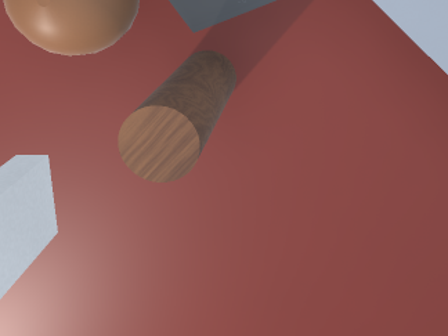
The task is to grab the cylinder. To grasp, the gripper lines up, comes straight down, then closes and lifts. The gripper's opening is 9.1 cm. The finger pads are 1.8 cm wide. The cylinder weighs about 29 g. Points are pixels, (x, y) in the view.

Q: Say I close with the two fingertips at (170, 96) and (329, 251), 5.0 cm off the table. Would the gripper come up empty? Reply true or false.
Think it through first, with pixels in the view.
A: Way in: a finger hits the cylinder at (141, 108).
Answer: true
